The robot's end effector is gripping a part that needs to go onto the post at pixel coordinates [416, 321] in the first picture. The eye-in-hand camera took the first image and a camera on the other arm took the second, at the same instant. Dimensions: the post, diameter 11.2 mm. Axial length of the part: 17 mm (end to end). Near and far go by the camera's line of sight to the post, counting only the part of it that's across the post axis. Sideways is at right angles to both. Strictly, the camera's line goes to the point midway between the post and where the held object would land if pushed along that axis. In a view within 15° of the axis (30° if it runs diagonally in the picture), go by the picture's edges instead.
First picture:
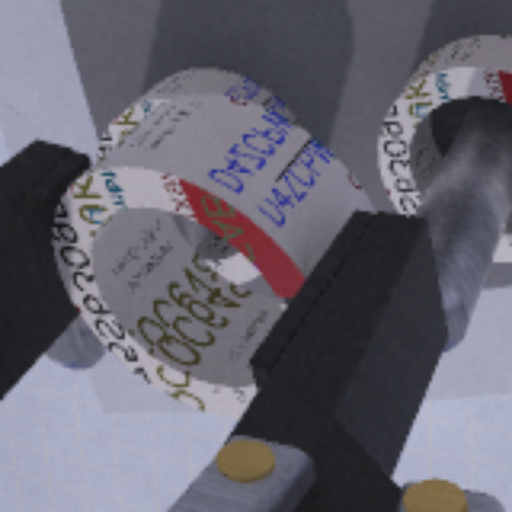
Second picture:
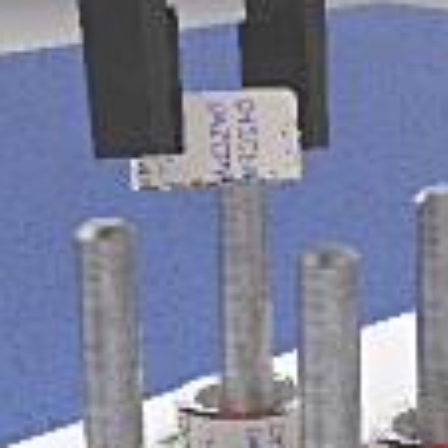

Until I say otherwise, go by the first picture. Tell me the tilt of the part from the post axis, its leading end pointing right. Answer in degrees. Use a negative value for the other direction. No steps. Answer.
2

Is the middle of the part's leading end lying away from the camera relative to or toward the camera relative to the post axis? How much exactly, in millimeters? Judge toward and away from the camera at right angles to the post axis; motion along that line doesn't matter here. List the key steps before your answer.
The first picture: leading end at [253, 218], post at [416, 321]
The second picture: leading end at [217, 183], post at [103, 222]
Let g be the gap along the axis, d the offset away from the first picture's camera, and s the offset to the right in the first picture
s ≈ -20.7 mm
In the first picture it looks -2.3 mm out along the axis: 0.51 g + 0.85 d + 0.1 s = -2.3
In the second picture it looks 5.9 mm out along the axis: 0.97 g + 0.24 d - 0.04 s = 5.9
Solving: g = 6.2 mm, d = -4.0 mm
Final answer: Toward, 4.0 mm

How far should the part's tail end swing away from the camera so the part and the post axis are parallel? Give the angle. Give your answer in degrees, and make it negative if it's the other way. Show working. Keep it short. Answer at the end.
If it were straight, the part would be seen about 31° from end-on
It's seen about 44° from end-on
Its tail end leans 44 - 31 = 13° away from the camera, so its leading end points toward the camera
Final answer: -13
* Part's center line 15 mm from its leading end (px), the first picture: [193, 292]
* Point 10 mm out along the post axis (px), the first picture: [398, 361]
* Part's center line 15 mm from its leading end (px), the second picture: [212, 104]
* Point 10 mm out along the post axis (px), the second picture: [101, 170]
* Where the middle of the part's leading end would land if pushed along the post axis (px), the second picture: [218, 215]
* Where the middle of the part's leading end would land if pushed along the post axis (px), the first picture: [270, 197]

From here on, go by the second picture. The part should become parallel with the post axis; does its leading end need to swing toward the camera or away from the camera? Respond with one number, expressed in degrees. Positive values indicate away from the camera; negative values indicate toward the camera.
14

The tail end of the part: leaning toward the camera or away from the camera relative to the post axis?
Away
